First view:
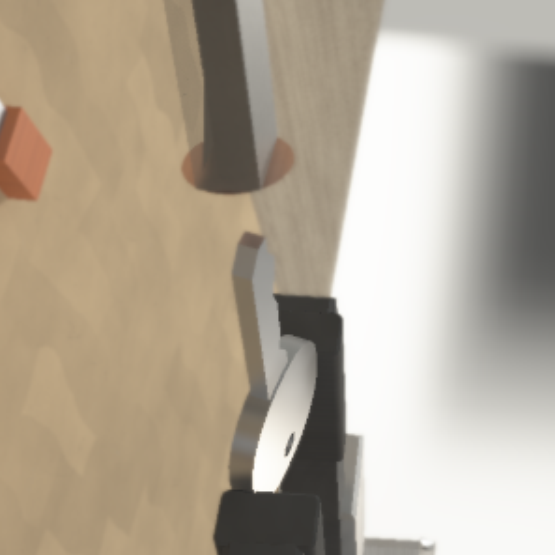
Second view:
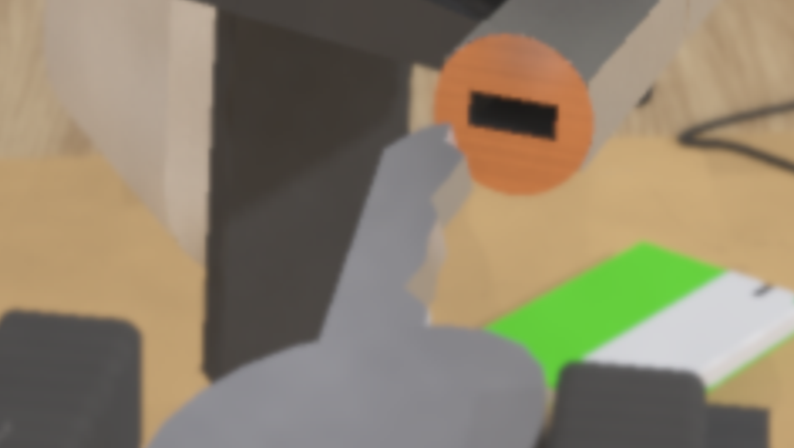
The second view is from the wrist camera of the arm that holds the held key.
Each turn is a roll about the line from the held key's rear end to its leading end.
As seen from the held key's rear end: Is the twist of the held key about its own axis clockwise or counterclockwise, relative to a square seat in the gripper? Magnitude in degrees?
Counterclockwise, 15°

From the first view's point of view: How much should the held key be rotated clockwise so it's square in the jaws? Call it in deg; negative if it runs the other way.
-15

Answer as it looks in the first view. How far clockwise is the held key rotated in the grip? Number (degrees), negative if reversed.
15
